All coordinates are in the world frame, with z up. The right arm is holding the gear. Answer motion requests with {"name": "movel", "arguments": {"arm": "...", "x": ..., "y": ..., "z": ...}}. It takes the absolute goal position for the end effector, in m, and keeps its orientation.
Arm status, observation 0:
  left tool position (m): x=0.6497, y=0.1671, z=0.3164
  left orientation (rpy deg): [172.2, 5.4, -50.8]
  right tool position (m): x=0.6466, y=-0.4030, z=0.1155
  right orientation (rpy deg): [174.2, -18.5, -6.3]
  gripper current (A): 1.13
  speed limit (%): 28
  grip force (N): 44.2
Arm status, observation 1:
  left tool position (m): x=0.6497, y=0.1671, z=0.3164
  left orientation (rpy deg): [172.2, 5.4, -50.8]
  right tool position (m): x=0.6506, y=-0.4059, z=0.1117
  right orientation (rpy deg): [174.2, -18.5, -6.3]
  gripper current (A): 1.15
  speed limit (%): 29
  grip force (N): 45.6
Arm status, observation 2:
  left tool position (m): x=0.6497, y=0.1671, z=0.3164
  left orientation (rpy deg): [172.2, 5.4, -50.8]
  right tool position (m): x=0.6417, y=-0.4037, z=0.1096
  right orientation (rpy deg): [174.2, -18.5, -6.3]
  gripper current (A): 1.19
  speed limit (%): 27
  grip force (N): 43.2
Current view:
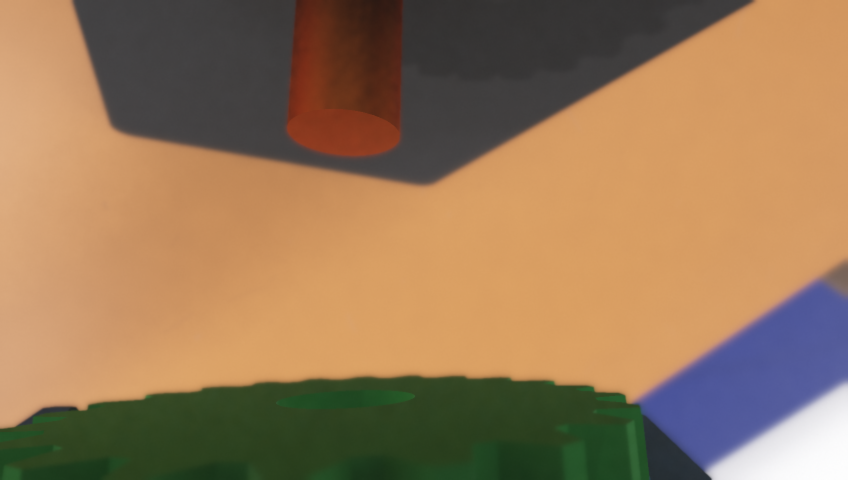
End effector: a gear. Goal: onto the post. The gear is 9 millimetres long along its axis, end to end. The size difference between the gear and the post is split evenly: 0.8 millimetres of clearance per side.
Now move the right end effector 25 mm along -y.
{"name": "movel", "arguments": {"arm": "right", "x": 0.6417, "y": -0.4287, "z": 0.1096}}
